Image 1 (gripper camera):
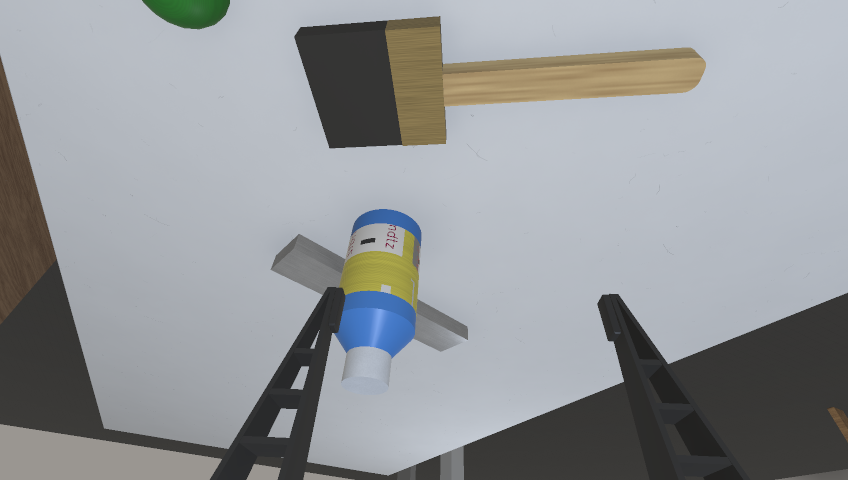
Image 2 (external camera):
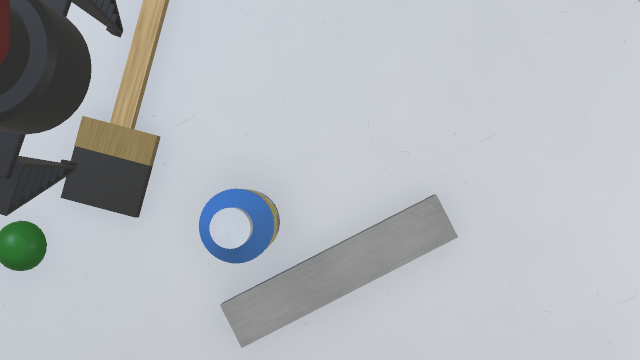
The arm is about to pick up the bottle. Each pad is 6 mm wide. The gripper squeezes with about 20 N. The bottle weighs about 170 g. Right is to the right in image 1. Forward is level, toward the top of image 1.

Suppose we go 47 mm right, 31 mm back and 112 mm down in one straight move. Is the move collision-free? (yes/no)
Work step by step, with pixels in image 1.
Path of the gripper's tip: [470, 295] to [538, 170]
Height above the table: 132 mm to 20 mm
Nothing is in the way.
Answer: yes
